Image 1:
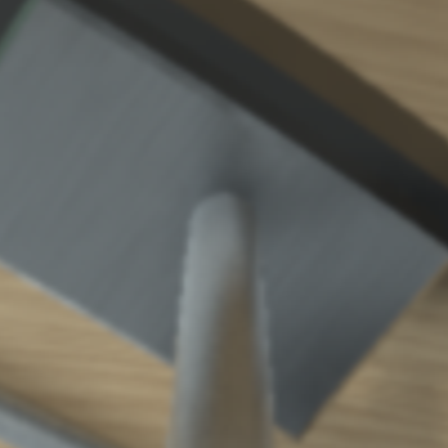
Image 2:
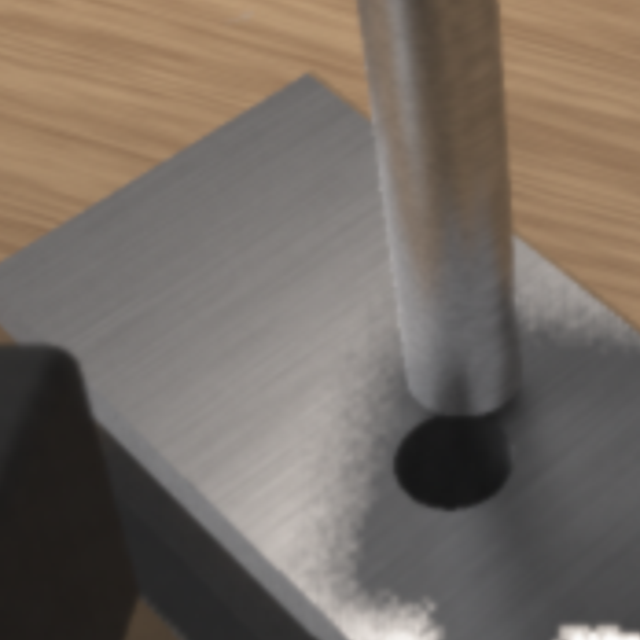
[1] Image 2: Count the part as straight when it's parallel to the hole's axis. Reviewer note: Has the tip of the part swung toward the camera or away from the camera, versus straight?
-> The tip has swung 6° toward the camera.
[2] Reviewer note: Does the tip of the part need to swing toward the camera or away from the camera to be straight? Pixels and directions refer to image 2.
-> The tip needs to swing 6° away from the camera.
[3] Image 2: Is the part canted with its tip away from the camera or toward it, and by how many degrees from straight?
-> Tip toward the camera, 6°
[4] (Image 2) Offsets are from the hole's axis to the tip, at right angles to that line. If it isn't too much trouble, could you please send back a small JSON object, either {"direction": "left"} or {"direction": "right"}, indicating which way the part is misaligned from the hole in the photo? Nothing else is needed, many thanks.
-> {"direction": "right"}
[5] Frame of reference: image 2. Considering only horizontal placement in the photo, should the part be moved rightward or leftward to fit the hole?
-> It should be moved leftward.
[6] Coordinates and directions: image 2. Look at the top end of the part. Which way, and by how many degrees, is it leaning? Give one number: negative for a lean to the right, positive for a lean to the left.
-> -3°
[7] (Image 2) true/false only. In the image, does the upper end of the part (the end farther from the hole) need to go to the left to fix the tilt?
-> true
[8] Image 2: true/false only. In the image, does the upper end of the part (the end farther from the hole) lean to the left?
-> false
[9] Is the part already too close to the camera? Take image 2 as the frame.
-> No
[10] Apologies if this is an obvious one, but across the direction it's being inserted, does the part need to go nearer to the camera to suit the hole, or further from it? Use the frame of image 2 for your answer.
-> nearer
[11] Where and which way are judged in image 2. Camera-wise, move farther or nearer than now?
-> Nearer
